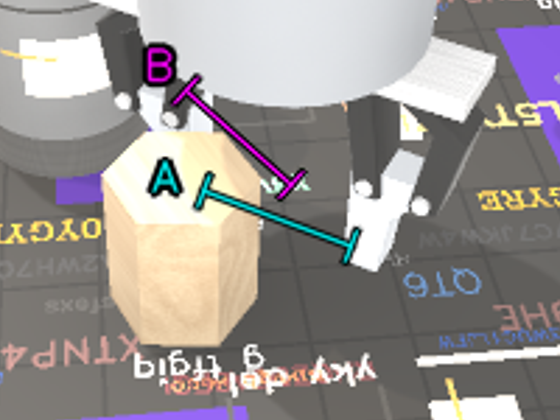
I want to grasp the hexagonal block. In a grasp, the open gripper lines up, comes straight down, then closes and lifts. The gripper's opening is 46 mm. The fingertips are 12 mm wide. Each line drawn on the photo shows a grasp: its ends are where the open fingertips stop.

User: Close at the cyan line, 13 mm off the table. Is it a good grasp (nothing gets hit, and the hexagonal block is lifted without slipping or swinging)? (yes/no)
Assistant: no
